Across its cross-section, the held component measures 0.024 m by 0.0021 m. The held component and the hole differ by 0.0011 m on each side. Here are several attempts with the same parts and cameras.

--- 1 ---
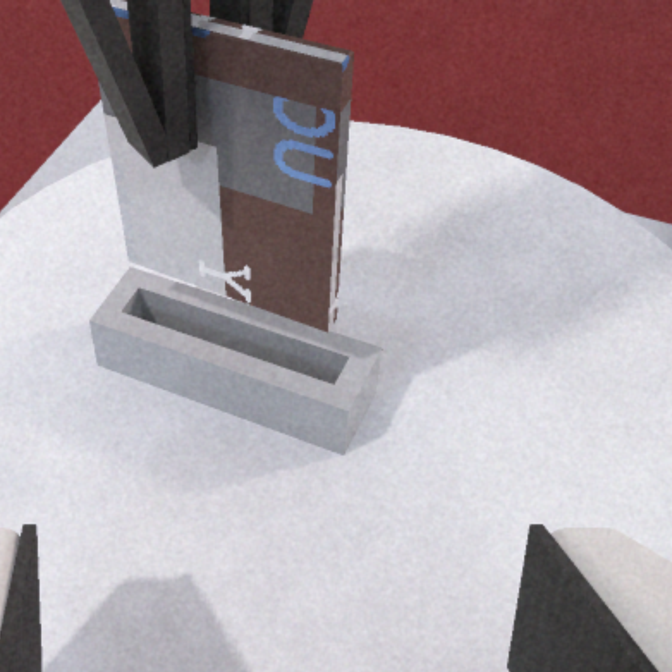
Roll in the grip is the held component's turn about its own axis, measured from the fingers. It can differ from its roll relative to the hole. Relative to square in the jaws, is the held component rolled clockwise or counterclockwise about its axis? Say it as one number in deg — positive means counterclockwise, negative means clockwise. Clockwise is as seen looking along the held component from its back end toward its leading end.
28.3

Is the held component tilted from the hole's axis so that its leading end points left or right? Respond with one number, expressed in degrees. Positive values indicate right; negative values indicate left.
1.3

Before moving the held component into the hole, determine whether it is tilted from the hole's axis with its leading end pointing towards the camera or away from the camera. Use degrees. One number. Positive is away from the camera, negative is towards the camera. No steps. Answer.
2.2

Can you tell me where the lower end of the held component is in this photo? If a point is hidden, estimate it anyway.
[228, 290]

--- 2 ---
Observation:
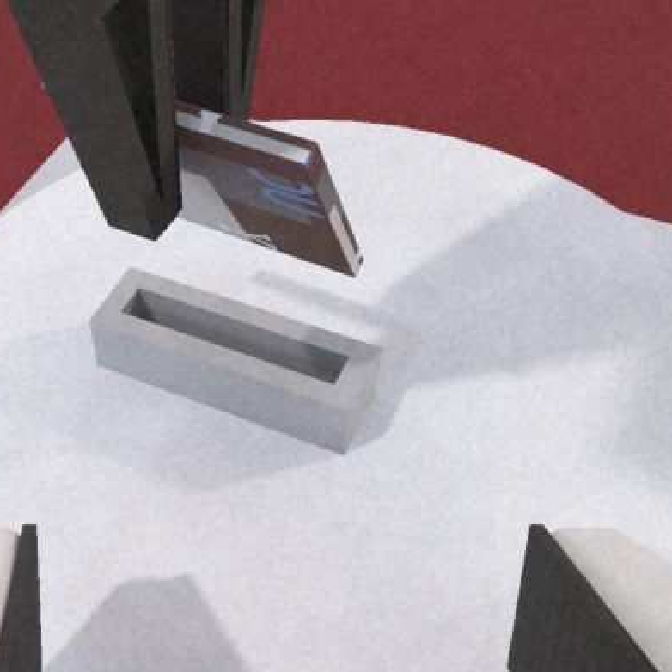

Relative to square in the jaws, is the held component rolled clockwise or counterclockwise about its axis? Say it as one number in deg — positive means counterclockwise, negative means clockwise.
0.7

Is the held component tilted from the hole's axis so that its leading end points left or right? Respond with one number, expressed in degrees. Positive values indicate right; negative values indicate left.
12.4

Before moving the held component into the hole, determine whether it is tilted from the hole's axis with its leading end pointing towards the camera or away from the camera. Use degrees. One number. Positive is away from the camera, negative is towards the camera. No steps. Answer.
30.0

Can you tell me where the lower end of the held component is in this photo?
[255, 234]

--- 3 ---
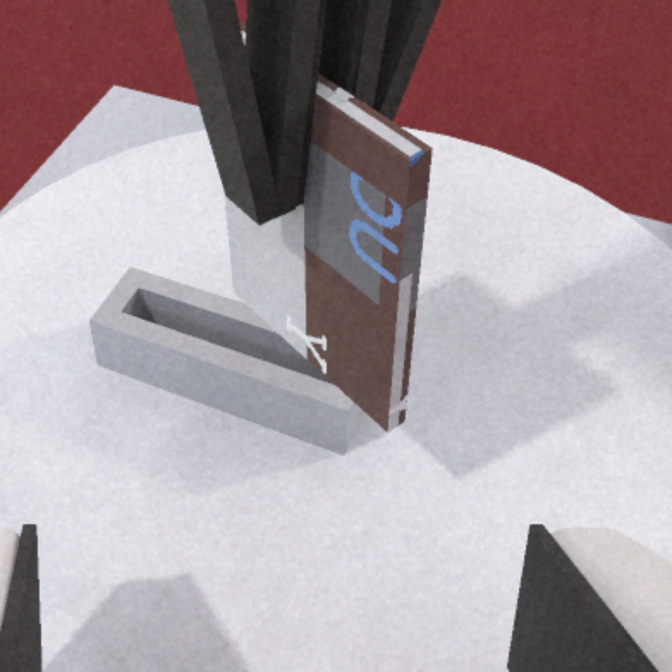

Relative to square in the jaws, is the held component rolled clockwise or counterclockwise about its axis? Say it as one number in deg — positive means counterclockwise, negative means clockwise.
-0.1

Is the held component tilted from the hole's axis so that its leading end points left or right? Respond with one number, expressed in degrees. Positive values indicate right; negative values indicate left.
3.0

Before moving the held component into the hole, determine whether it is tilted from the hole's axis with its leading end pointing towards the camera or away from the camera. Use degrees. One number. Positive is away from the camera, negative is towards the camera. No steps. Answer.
0.8

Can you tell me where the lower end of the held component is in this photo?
[313, 354]

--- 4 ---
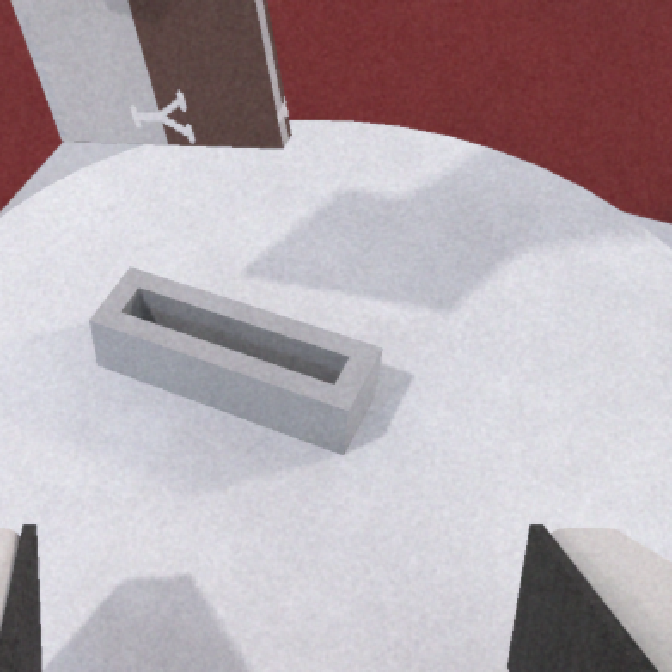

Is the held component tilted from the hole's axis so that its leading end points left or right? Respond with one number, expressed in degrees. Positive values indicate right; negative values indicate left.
10.2

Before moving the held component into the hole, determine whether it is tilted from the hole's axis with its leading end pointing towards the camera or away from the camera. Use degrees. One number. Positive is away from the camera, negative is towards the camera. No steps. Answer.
-5.9

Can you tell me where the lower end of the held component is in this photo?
[171, 140]

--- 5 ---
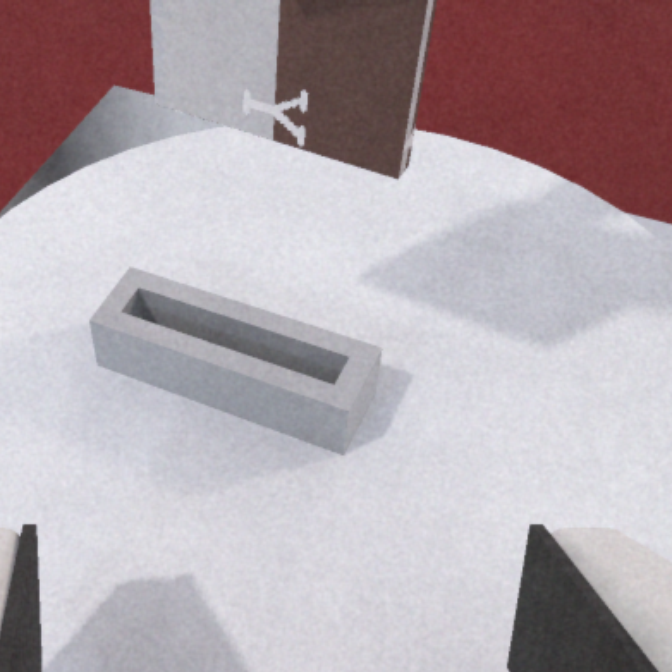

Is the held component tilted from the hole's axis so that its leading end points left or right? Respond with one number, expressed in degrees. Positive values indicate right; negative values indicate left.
-1.6

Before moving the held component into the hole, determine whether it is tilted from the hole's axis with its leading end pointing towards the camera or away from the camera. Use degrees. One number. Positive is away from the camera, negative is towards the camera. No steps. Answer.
-2.0

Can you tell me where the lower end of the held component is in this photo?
[276, 135]

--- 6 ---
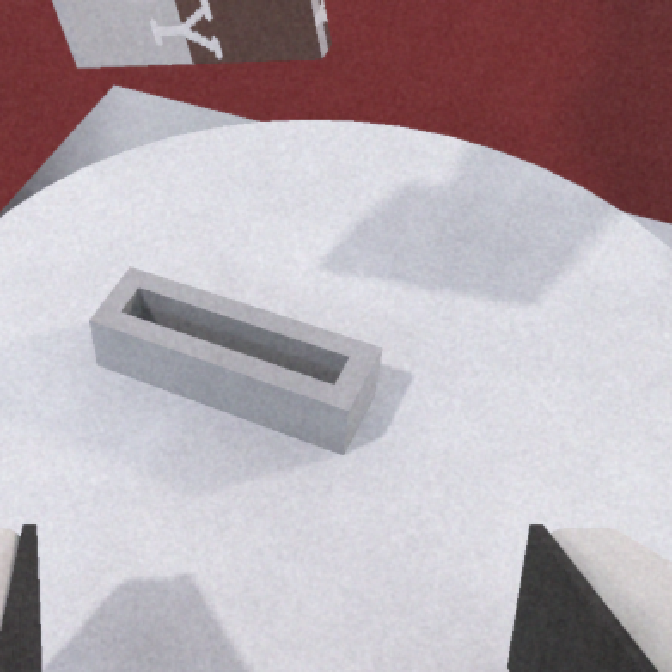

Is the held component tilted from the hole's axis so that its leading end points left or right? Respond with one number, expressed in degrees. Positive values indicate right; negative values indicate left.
12.8

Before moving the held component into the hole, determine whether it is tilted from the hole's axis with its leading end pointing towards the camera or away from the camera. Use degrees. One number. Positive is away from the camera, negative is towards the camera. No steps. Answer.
-6.3

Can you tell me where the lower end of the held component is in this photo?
[196, 58]

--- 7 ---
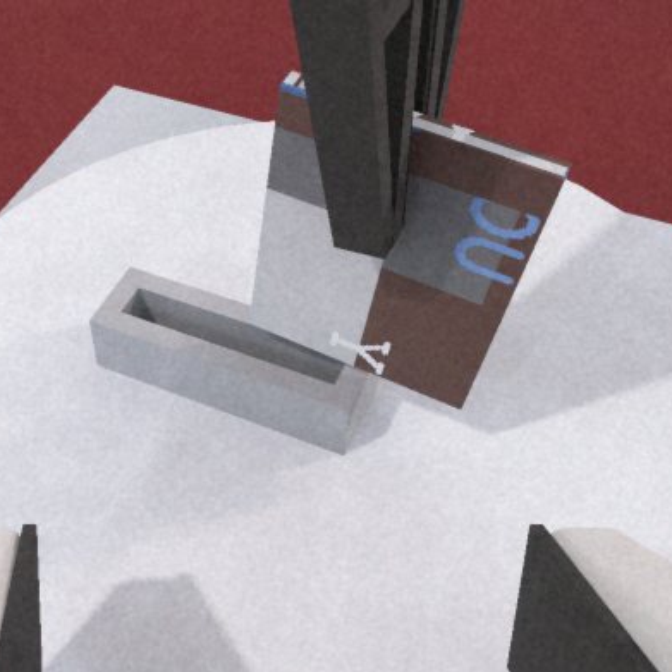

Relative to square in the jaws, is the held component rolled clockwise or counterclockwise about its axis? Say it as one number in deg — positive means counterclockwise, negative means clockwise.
0.2

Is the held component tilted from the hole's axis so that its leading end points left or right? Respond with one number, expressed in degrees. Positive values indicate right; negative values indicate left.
-5.1

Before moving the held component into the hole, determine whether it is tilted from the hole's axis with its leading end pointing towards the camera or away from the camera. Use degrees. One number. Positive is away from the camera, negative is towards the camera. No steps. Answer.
4.0

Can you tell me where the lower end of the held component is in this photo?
[355, 359]

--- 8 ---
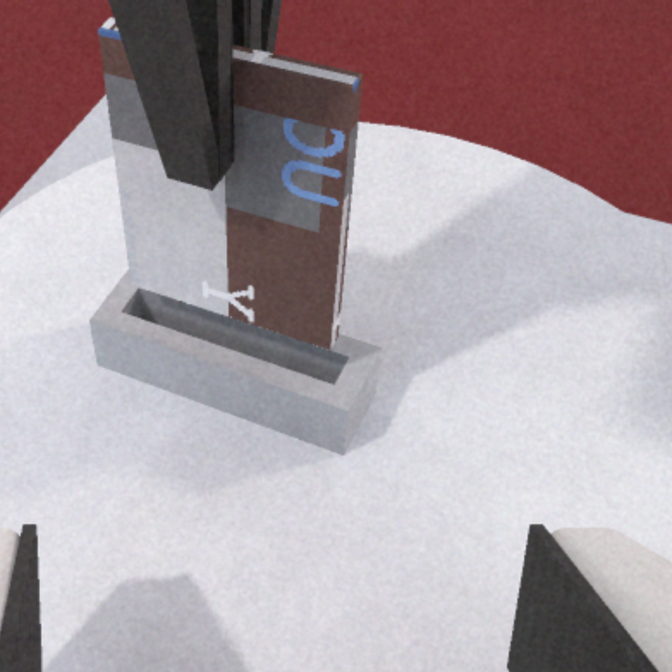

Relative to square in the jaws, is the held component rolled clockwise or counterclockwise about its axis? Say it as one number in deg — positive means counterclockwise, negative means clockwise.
0.0

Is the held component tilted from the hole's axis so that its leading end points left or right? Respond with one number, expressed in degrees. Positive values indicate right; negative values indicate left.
0.0

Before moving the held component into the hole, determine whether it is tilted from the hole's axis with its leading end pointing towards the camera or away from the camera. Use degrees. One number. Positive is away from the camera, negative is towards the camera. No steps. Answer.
0.0

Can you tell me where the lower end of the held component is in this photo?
[231, 310]
